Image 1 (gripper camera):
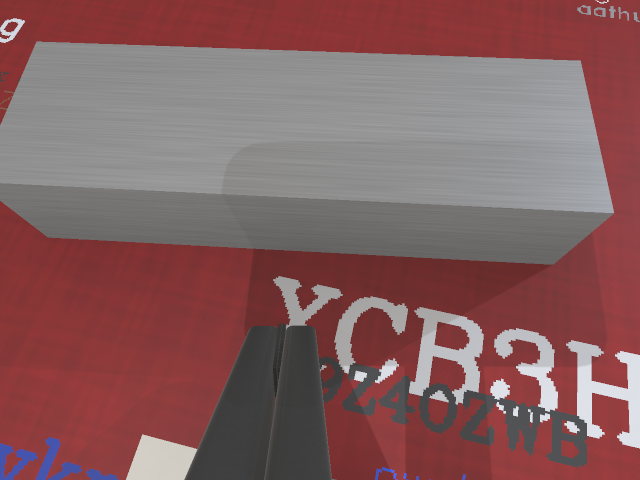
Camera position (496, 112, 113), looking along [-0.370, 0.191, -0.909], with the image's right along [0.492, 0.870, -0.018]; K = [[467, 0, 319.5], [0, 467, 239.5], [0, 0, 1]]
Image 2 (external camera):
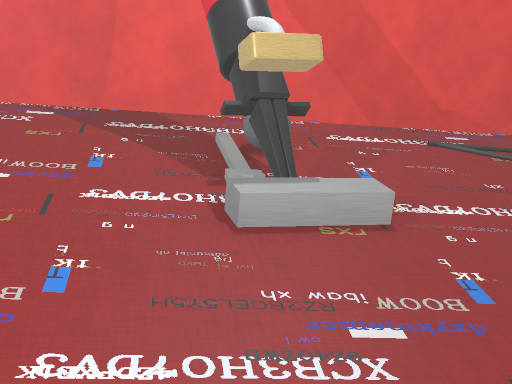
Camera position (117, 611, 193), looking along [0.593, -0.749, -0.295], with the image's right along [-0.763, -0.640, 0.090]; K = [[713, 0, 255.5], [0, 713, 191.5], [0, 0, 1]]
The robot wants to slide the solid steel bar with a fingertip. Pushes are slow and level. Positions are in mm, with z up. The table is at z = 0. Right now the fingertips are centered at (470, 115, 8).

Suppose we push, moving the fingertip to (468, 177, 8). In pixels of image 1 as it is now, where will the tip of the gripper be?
(495, 208)

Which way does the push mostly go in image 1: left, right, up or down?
right

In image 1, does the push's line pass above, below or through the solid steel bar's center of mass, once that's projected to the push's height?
Below it

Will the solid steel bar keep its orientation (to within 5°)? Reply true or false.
false
